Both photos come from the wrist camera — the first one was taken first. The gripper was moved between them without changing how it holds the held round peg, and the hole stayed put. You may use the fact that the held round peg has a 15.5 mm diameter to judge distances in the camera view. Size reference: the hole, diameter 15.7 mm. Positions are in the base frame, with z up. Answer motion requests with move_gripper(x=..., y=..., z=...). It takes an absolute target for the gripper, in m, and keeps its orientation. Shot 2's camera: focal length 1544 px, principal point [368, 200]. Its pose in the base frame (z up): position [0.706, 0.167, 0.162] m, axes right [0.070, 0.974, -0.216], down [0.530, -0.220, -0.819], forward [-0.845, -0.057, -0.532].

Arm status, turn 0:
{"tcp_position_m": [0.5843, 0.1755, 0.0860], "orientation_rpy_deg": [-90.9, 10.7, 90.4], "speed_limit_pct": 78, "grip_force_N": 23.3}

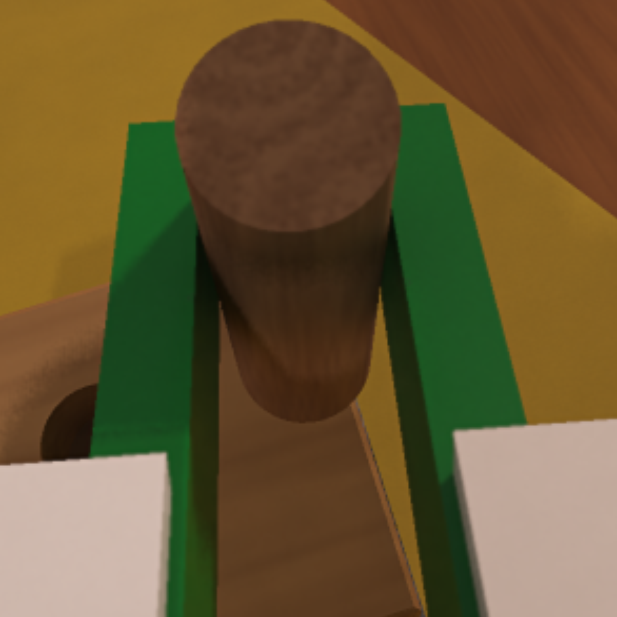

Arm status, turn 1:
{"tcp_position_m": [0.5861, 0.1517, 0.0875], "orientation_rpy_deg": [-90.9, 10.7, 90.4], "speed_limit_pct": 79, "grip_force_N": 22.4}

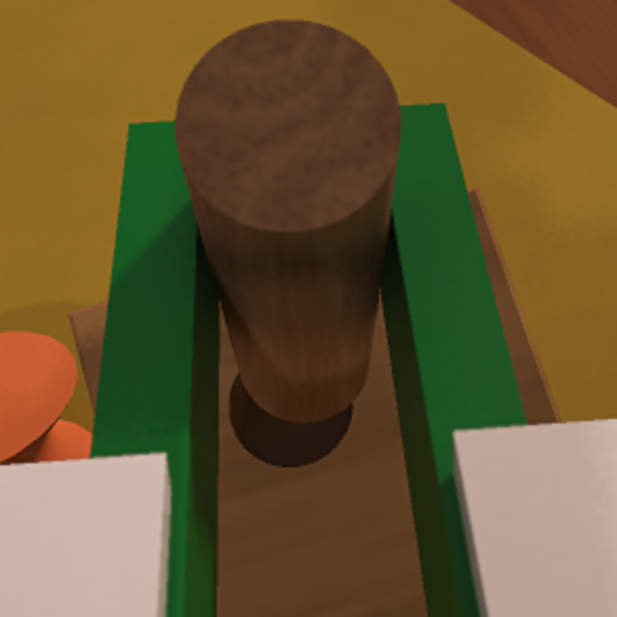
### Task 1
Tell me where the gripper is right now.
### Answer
[0.5861, 0.1517, 0.0875]

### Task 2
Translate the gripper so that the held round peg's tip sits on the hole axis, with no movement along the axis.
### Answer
move_gripper(x=0.5881, y=0.1485, z=0.0862)

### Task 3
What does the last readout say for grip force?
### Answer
22.4 N

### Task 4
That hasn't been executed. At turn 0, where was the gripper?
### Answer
[0.5843, 0.1755, 0.0860]
